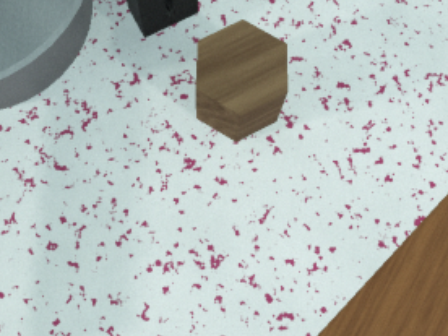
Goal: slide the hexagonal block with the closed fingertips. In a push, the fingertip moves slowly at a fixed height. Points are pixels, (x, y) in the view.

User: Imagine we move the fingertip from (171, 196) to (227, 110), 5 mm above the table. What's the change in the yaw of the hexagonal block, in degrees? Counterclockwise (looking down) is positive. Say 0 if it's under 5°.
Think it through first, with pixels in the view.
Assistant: In the view, it goes mostly up.
The center of mass is at (239, 83). Projected to the push's height, it's at (237, 94).
The push's line passes through the center of mass.
Pushing up, through the center of mass, slides it with almost no turn.
Answer: 0
